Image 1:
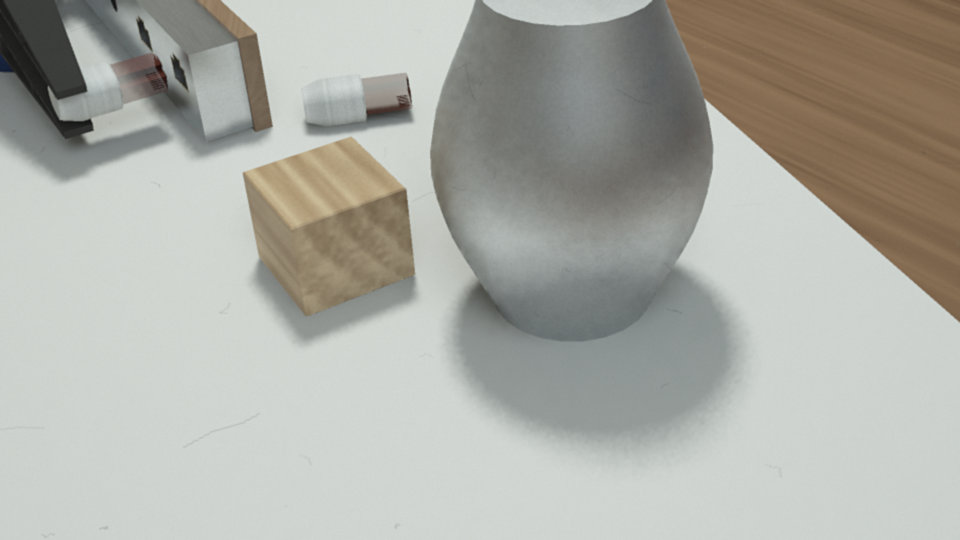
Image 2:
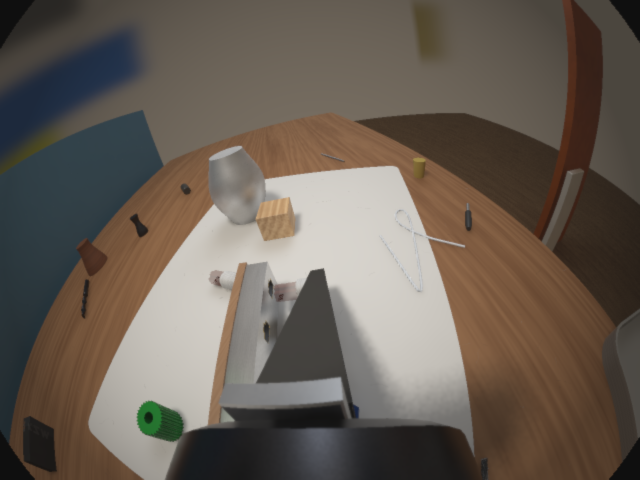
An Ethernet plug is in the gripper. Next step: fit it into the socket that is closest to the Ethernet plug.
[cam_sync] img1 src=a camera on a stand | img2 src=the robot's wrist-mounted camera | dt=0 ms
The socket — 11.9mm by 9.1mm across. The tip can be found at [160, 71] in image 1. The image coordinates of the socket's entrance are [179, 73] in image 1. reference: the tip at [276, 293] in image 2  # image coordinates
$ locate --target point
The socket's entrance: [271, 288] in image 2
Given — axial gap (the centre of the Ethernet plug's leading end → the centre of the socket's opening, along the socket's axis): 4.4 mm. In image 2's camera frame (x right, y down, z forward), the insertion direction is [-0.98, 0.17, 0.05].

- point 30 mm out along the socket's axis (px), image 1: [86, 101]
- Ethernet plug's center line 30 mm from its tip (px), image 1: [68, 98]
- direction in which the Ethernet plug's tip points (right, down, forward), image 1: [0.86, -0.34, 0.39]
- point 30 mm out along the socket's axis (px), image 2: [313, 282]
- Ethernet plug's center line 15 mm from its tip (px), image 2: [298, 290]
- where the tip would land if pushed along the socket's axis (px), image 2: [270, 294]
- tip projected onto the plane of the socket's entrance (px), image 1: [174, 67]
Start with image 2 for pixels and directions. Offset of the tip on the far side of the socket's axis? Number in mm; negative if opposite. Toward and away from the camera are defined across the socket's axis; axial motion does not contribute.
-3.4
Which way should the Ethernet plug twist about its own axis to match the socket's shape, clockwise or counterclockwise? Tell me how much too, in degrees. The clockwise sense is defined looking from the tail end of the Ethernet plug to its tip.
counterclockwise, 19°
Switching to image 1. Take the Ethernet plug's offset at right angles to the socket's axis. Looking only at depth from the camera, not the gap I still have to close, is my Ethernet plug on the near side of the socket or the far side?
It's on the far side.
